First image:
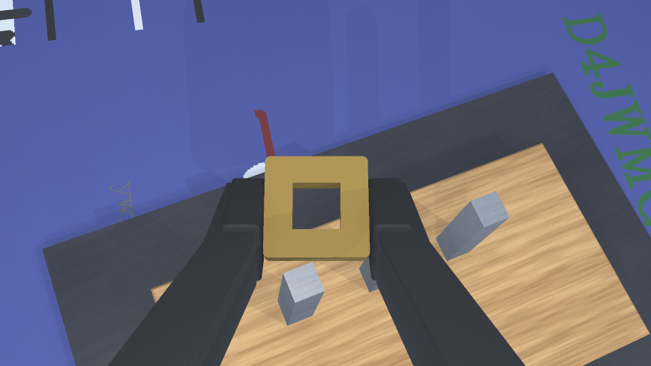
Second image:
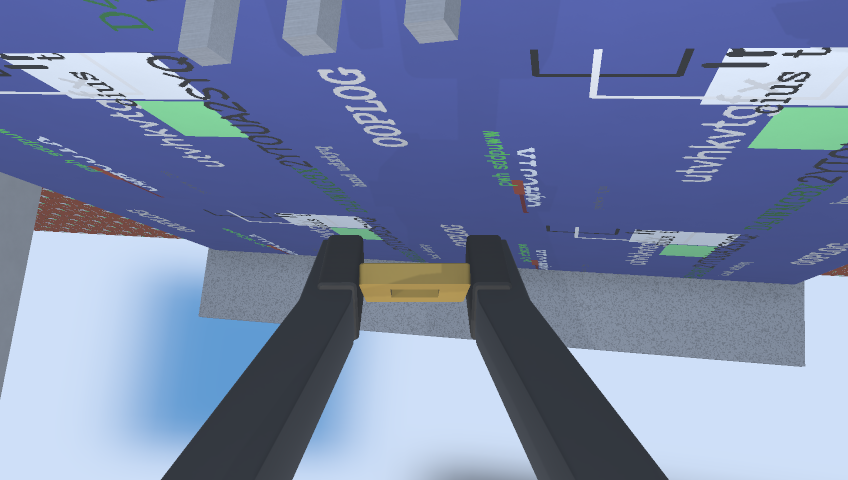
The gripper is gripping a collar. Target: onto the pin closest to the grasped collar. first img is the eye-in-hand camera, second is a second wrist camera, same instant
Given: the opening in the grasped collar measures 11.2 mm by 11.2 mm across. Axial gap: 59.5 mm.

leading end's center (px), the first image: (316, 210)
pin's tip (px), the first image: (303, 282)
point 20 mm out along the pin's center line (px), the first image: (308, 267)
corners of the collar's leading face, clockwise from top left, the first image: (266, 162), (366, 162), (368, 260), (264, 261)
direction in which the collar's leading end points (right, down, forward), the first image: [-0.01, 0.29, 0.96]
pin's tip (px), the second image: (431, 32)
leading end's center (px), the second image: (414, 273)
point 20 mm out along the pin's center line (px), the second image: (423, 108)
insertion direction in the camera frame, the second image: [0.09, -0.98, 0.18]
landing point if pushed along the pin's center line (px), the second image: (436, 40)
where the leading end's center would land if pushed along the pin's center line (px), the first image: (299, 269)
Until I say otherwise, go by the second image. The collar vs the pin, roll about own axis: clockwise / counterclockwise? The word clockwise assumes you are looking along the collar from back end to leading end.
clockwise
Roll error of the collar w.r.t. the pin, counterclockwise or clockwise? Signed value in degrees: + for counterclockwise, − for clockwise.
-22.4
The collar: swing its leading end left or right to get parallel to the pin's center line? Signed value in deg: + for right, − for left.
5.2
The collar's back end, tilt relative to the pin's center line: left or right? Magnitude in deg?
right, 5.2°
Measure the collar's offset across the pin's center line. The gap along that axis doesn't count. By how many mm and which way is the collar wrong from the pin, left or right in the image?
2 mm right
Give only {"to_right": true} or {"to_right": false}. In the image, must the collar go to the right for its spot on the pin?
{"to_right": false}
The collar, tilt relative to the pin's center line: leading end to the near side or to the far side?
far side
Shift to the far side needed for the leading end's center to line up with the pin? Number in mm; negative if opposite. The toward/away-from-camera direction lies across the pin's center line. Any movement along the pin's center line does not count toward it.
-4
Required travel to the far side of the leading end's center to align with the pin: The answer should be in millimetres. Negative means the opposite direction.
-4
